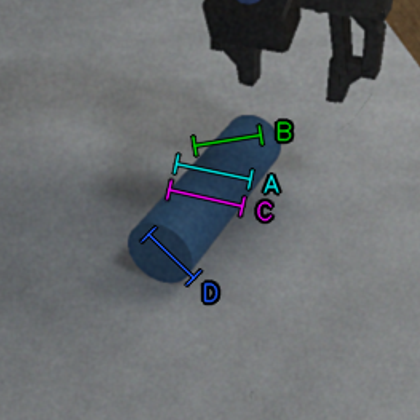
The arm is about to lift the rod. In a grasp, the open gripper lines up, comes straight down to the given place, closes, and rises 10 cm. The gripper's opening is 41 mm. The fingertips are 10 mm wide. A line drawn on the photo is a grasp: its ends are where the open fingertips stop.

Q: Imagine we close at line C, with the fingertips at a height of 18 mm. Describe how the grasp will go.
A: It's held firmly, and lifts cleanly.
